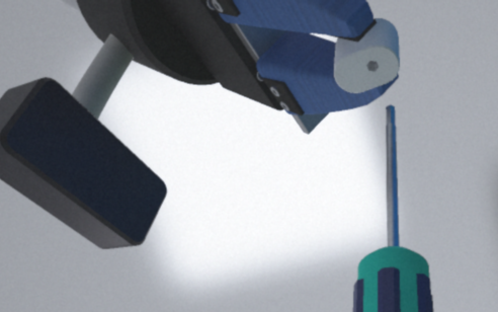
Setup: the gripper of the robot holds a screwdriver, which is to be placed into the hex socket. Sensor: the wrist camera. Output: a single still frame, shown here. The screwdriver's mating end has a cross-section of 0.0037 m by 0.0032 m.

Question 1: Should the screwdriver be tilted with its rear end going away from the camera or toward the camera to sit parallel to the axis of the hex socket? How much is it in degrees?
0°

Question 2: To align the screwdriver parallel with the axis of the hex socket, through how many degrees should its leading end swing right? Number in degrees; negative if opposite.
0

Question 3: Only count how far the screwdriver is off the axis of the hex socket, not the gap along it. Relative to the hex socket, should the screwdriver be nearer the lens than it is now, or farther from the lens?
Nearer

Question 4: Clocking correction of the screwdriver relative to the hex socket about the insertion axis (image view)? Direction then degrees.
CCW 21 deg

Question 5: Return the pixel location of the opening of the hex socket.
(372, 66)

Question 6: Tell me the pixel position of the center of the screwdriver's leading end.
(390, 108)

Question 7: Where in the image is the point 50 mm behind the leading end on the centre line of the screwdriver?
(392, 215)

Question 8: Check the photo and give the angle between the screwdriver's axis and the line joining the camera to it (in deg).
37°

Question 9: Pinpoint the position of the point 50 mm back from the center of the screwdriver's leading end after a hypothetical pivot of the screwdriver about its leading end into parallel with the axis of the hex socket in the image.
(392, 214)

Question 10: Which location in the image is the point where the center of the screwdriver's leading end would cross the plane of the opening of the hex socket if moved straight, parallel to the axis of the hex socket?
(390, 108)

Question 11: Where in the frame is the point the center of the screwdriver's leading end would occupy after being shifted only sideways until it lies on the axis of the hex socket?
(372, 66)

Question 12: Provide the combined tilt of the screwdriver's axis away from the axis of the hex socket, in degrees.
0°
